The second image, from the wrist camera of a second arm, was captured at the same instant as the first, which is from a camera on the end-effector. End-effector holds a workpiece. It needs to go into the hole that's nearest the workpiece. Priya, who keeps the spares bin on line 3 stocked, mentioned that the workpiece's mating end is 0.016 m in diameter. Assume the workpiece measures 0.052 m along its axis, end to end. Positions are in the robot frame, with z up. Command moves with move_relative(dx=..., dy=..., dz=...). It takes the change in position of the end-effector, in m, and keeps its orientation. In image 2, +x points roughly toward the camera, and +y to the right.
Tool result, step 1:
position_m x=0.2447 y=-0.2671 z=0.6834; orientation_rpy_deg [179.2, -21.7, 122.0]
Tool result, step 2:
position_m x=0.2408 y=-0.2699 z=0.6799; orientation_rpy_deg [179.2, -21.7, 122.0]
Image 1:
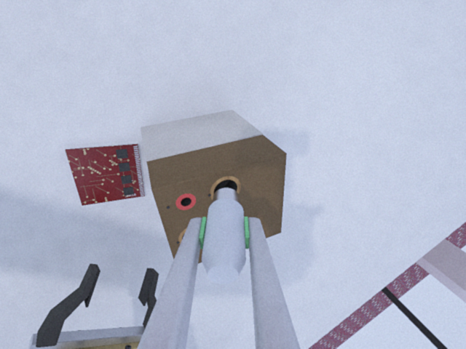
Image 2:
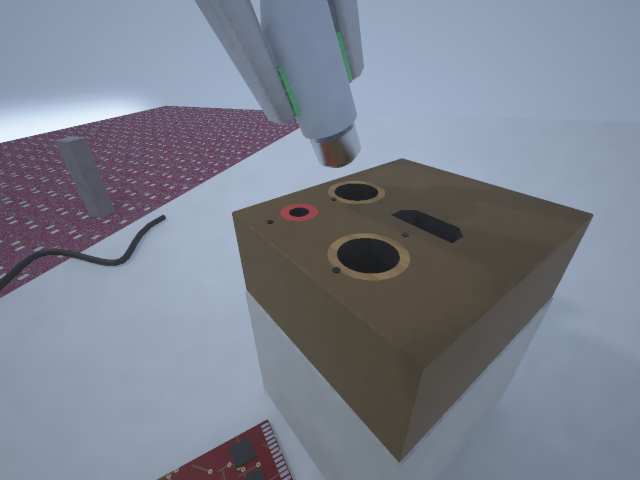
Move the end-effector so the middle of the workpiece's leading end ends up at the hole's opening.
move_relative(dx=0.0021, dy=0.0057, dz=-0.0121)
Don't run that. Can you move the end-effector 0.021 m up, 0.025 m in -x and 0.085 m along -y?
move_relative(dx=-0.0250, dy=-0.0850, dz=0.0210)
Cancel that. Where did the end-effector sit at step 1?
x=0.2447 y=-0.2671 z=0.6834
